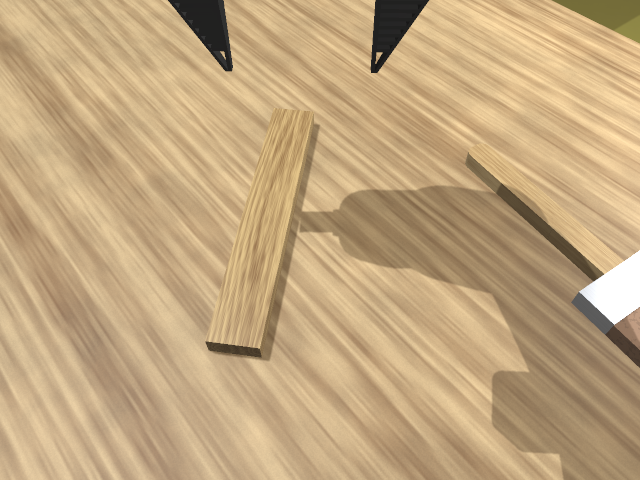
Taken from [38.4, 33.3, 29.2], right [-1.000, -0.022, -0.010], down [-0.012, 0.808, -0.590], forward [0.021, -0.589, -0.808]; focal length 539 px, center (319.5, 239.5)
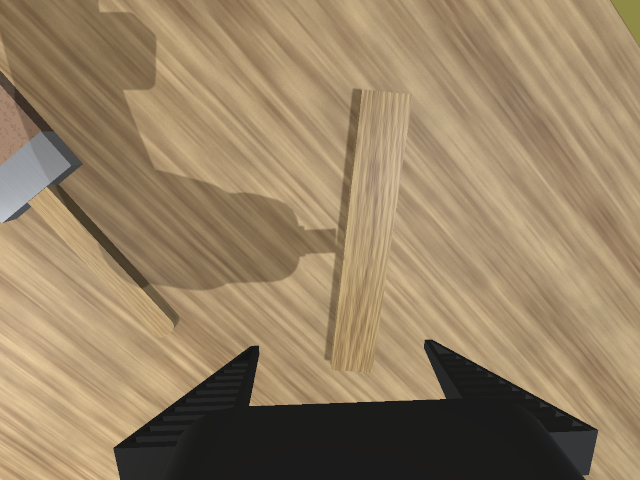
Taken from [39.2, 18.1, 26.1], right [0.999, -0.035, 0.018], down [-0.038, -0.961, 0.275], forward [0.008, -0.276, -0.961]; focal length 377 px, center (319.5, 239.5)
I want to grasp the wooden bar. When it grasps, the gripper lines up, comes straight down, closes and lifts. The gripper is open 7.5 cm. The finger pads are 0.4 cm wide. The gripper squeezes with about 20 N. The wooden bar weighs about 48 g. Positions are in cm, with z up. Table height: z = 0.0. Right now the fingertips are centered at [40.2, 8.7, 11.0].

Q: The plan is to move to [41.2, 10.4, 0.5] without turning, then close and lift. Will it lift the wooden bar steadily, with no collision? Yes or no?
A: Yes

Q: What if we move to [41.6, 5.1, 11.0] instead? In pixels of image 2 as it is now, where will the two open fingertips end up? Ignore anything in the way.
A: [294, 415] and [449, 409]

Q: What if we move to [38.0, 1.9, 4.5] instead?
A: [247, 387] and [359, 383]

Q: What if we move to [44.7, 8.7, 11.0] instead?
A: [358, 345] and [522, 339]

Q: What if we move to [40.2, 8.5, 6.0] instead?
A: [271, 305] and [399, 301]

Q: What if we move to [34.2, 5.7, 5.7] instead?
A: [177, 348] and [300, 344]

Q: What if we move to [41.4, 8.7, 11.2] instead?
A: [286, 350] and [452, 344]

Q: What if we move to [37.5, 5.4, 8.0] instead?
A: [222, 373] and [357, 368]

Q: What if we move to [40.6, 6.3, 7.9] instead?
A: [277, 356] and [413, 351]
